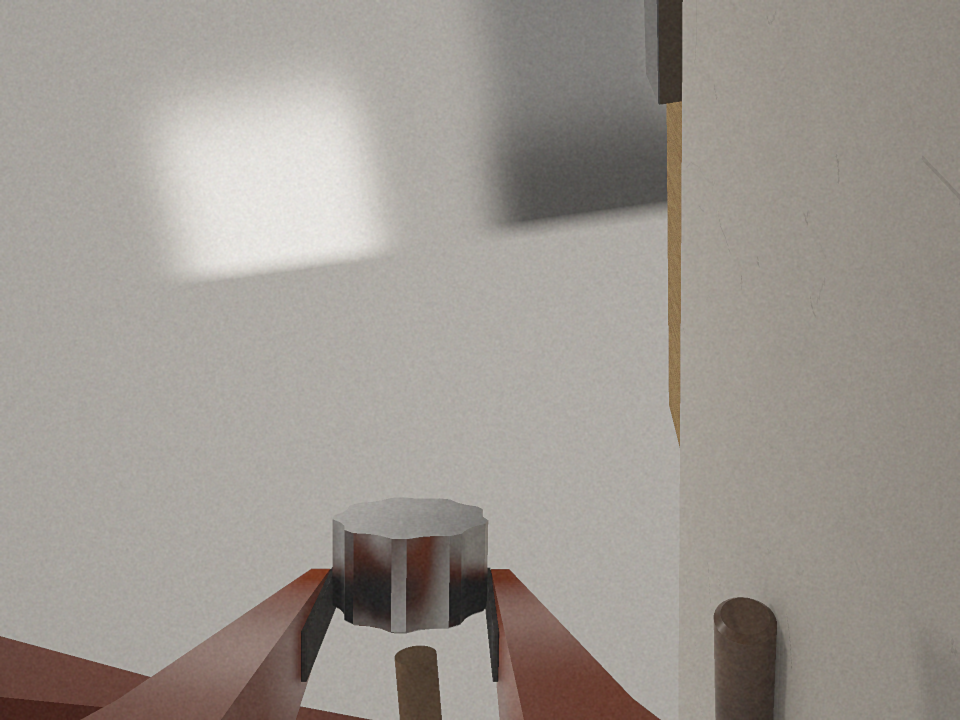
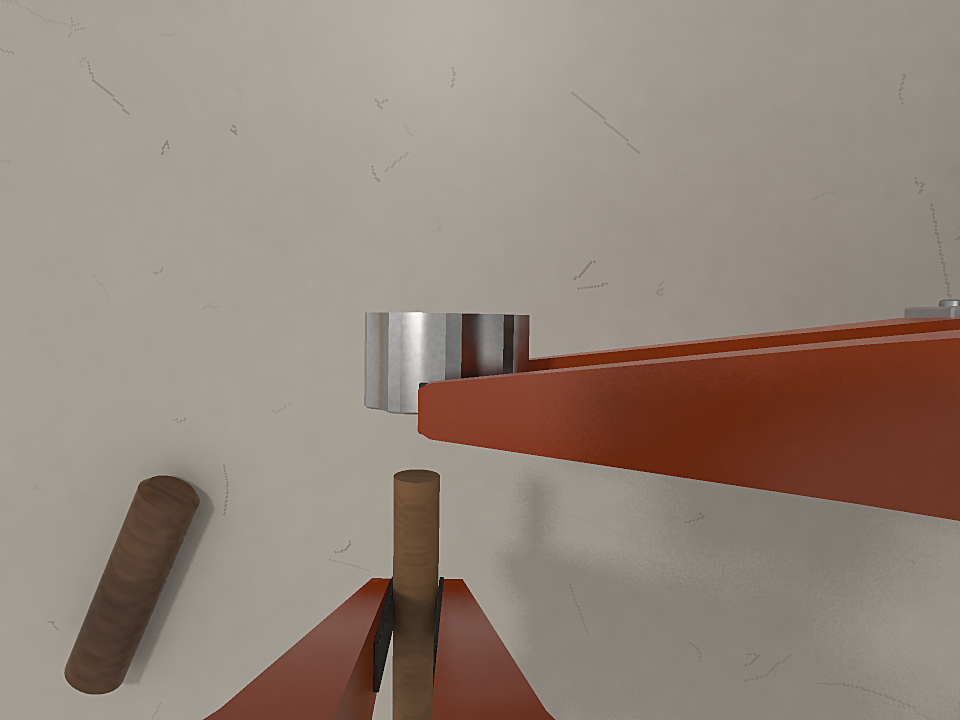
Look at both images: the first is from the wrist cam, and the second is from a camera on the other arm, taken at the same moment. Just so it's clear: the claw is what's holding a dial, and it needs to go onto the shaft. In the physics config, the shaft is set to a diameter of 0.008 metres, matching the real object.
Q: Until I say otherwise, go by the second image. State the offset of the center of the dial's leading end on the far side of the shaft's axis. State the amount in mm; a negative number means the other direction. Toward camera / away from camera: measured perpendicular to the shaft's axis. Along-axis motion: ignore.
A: 0.2

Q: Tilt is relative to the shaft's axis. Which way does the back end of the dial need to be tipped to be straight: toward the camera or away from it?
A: The back end needs to be tipped toward the camera.

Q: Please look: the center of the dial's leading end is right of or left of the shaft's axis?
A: right

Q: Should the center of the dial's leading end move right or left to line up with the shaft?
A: left

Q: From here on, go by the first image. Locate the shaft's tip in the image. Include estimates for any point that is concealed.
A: (415, 654)

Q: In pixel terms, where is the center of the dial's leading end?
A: (410, 601)

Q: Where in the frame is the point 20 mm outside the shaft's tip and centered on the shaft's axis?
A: (406, 552)

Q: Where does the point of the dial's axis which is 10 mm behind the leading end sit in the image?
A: (411, 547)

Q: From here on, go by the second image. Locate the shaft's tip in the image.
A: (416, 475)

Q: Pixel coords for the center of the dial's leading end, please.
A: (446, 406)

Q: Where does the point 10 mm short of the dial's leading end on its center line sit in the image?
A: (447, 348)

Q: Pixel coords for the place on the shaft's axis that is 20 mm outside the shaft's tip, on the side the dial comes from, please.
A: (417, 361)

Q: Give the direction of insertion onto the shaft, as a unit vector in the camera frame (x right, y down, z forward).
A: [-0.02, 0.99, 0.14]

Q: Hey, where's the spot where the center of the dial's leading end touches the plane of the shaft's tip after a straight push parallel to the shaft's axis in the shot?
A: (445, 475)

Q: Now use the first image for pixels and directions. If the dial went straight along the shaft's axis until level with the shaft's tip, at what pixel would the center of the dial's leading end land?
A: (416, 667)
